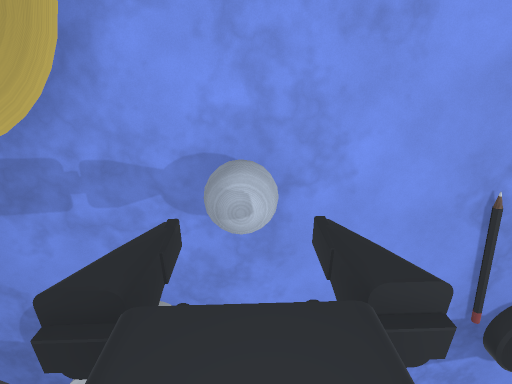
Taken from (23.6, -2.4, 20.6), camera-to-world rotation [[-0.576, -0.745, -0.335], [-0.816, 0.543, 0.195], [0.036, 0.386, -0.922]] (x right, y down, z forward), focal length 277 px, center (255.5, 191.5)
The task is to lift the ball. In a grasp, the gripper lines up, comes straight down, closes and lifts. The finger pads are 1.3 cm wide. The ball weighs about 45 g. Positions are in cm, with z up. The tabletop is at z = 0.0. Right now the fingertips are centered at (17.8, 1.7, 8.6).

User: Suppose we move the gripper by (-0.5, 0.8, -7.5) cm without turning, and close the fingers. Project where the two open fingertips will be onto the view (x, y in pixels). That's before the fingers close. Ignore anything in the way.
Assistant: (198, 191) and (285, 189)

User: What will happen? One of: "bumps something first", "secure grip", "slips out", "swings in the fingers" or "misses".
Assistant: secure grip

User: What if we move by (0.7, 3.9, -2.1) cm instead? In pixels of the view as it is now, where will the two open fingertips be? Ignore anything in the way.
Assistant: (129, 239) and (242, 237)

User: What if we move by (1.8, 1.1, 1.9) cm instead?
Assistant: (122, 238) and (278, 235)
